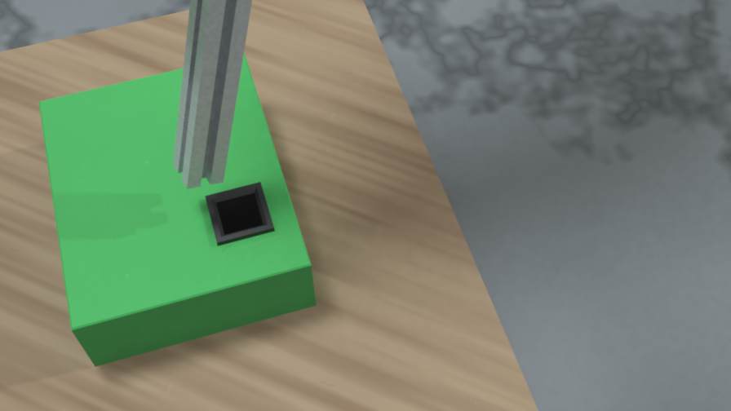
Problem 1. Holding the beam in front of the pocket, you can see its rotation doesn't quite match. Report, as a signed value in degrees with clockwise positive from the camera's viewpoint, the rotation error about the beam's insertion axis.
-10 degrees

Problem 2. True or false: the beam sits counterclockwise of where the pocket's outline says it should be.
True.

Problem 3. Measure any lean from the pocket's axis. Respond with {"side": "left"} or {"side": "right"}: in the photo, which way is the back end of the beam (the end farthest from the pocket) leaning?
{"side": "right"}

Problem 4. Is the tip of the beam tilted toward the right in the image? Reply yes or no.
no

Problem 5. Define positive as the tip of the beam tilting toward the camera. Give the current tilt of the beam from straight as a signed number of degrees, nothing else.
11

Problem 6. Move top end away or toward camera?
toward

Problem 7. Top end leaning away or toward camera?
away

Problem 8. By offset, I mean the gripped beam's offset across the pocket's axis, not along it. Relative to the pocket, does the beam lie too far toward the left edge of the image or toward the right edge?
It lies too far toward the left edge.

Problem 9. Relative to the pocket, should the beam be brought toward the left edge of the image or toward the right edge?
It should be brought toward the right edge.

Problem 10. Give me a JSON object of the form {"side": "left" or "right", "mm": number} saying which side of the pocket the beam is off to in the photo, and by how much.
{"side": "left", "mm": 8}

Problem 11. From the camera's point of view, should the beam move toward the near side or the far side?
Toward the near side.

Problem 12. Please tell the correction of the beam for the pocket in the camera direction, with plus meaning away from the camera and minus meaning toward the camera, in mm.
-6 mm

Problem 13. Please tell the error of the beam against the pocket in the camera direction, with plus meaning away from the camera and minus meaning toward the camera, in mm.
+6 mm
